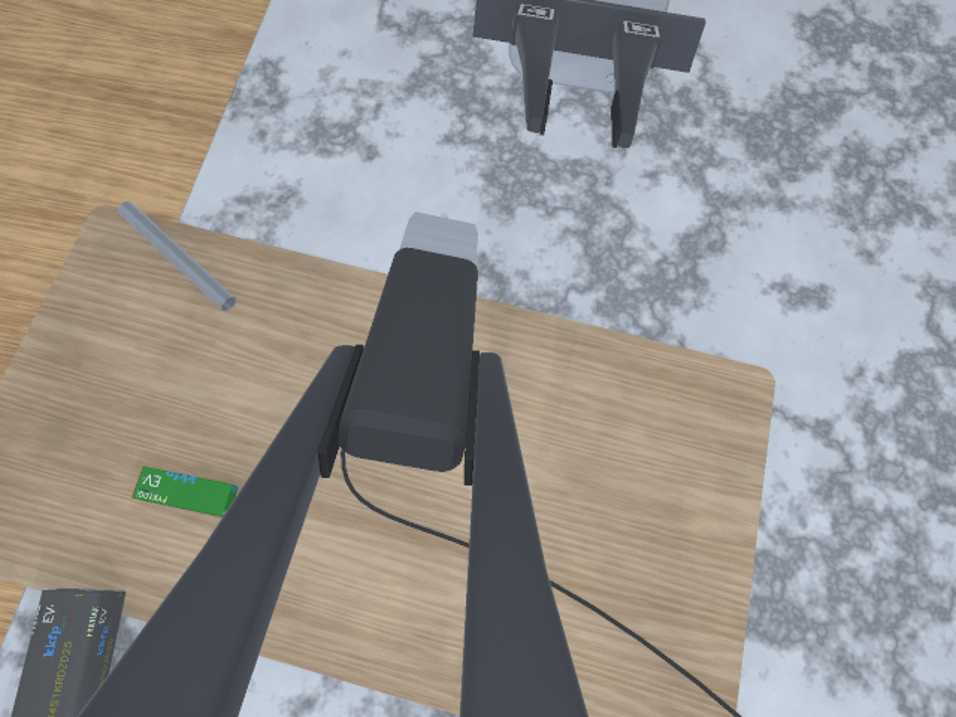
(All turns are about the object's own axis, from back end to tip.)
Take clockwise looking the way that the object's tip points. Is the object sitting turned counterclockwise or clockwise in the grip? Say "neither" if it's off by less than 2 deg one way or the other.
clockwise
